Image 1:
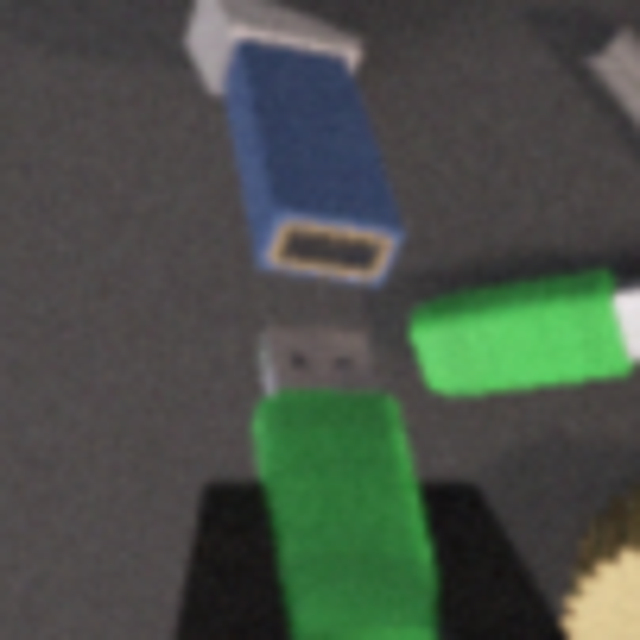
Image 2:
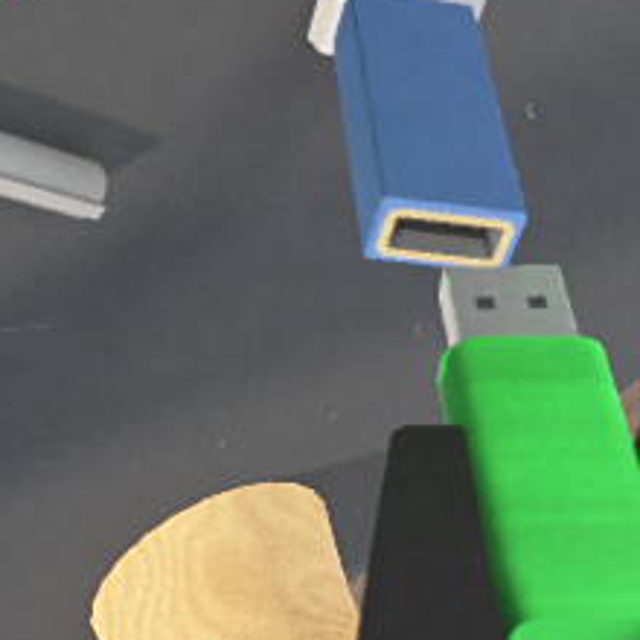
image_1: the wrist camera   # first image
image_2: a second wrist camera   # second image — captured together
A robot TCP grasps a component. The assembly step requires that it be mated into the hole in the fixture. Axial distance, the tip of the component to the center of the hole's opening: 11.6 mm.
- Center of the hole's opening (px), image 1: (331, 250)
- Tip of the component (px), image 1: (312, 342)
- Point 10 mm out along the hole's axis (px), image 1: (344, 304)
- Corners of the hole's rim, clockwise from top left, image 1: (288, 227), (385, 242), (371, 272), (277, 258)
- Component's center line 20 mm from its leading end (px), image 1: (334, 467)
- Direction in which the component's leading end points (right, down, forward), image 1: [0.02, -0.68, 0.73]
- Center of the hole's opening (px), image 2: (445, 238)
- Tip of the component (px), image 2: (498, 279)
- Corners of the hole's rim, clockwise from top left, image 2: (396, 215), (505, 228), (492, 260), (385, 248)
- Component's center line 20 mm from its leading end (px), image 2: (534, 424)
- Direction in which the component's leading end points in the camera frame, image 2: [-0.03, -0.69, 0.73]
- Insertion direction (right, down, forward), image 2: [-0.02, -0.68, 0.73]
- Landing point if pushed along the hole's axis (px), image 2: (481, 206)
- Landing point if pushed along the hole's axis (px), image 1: (299, 279)
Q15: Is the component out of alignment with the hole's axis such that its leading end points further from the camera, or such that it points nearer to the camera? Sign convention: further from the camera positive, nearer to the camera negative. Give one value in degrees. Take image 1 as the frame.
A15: 0
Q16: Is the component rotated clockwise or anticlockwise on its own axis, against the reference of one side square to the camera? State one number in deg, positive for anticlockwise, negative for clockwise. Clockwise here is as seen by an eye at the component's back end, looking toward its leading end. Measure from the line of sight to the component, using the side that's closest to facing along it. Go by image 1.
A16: -17
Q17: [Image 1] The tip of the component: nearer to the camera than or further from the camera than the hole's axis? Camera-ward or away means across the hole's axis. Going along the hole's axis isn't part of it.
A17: Further
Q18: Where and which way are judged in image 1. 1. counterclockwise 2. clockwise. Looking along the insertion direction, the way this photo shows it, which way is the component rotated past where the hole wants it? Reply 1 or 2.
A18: 1
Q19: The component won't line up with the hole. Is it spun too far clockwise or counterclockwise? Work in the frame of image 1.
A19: It's spun 9° too far counterclockwise.
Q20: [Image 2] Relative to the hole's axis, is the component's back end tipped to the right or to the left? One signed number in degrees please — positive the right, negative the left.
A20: 1
